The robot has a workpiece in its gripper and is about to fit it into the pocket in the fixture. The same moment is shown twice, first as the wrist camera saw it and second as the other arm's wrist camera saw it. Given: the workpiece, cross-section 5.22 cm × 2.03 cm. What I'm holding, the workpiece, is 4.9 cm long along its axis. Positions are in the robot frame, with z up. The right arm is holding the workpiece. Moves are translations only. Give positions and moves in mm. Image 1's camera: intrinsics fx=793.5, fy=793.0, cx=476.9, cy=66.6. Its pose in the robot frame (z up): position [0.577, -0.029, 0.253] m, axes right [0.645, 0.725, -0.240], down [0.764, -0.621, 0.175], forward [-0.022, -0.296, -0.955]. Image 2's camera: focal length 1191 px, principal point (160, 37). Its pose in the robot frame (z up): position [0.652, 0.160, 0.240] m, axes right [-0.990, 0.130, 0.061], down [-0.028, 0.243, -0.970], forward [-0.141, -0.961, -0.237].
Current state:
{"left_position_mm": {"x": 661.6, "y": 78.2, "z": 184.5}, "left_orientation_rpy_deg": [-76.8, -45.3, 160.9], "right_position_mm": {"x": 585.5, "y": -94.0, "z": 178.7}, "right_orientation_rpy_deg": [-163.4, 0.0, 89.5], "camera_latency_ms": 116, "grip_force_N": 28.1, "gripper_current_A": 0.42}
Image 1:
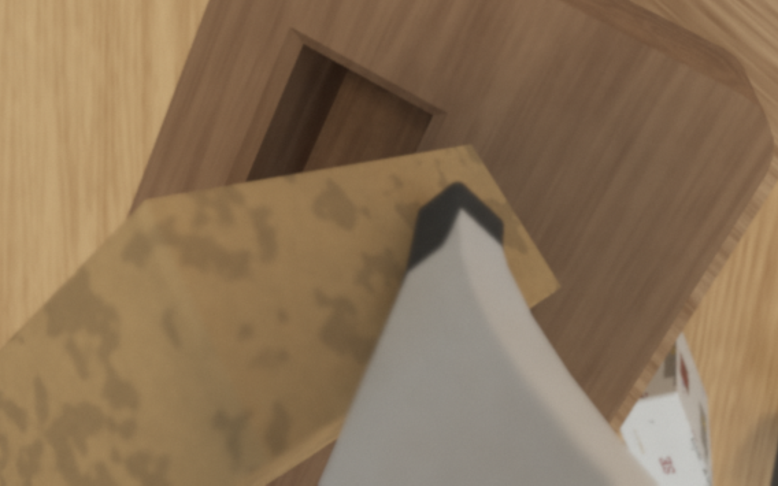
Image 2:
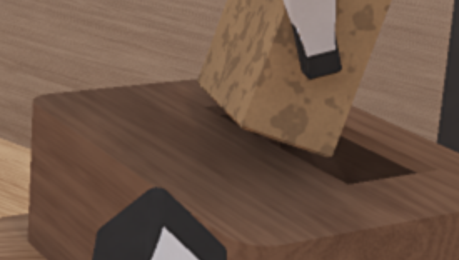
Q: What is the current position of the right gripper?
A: {"x": 585.5, "y": -94.0, "z": 178.7}
